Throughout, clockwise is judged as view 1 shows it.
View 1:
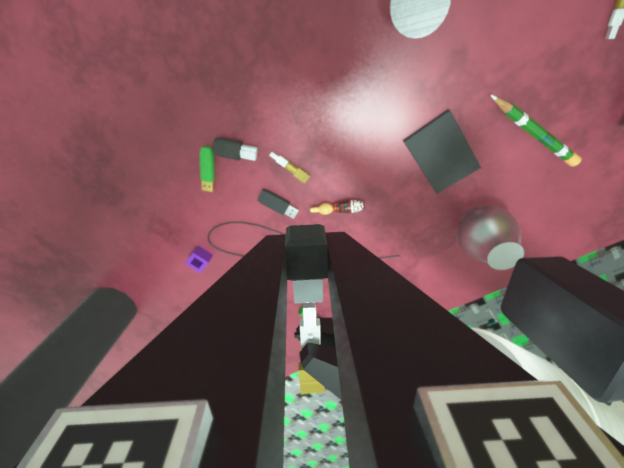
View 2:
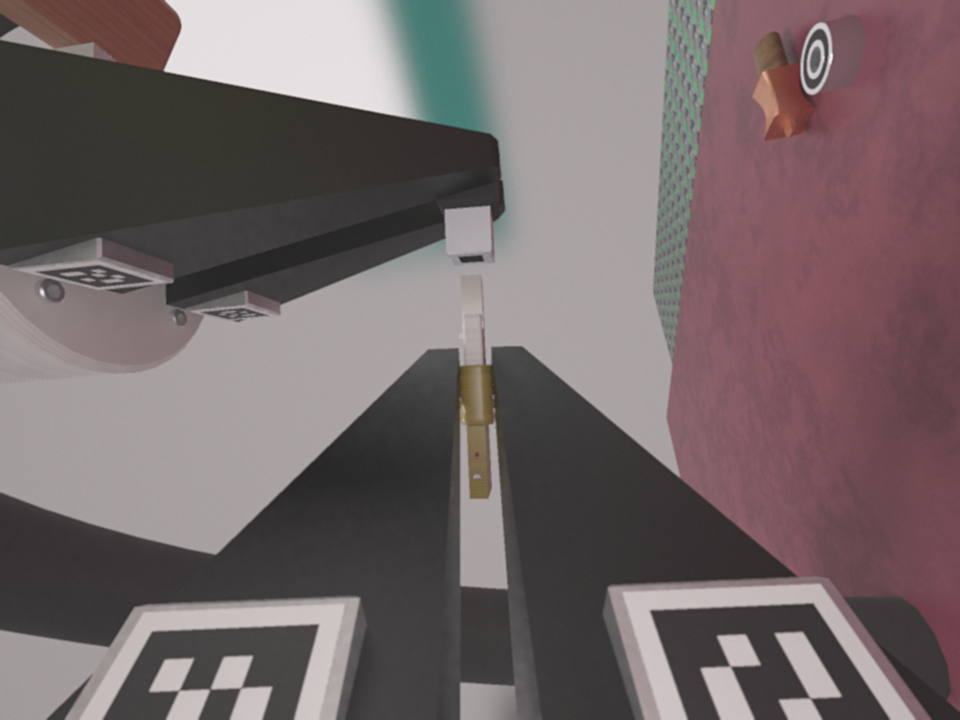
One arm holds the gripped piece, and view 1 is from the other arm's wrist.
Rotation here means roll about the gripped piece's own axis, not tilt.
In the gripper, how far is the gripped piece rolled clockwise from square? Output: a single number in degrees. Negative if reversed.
6
